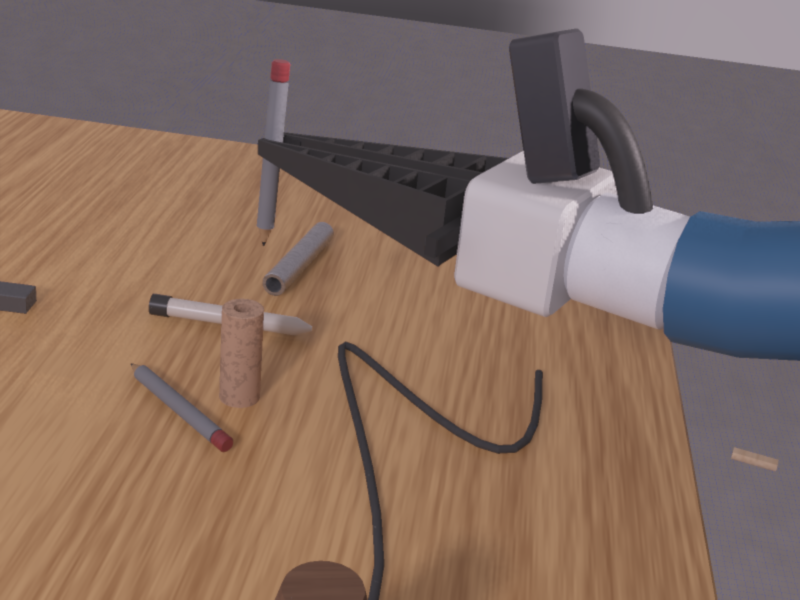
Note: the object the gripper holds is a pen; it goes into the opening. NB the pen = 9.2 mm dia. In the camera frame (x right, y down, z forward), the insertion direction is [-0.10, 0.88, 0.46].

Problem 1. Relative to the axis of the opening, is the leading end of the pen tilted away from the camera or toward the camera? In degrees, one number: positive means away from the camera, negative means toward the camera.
-2.9
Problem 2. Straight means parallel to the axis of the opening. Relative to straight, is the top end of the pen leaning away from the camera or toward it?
It leans 2.9 degrees away from the camera.
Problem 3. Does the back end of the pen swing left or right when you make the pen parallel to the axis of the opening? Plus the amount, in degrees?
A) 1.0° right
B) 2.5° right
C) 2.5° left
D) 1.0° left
C
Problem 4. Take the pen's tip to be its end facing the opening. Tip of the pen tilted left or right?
Left
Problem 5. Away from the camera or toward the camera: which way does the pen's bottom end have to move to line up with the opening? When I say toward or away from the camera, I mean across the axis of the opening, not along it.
Away
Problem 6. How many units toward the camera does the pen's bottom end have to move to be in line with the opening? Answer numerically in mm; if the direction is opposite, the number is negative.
-7.1
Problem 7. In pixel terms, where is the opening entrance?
(243, 308)
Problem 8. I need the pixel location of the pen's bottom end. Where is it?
(263, 245)
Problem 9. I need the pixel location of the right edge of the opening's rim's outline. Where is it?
(252, 308)
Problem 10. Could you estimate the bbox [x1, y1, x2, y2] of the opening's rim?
[233, 303, 252, 312]
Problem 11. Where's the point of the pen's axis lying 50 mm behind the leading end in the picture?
(272, 155)
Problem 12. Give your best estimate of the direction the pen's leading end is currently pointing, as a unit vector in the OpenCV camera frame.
[-0.14, 0.90, 0.41]
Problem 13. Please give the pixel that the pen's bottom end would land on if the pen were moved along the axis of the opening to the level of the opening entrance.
(260, 315)
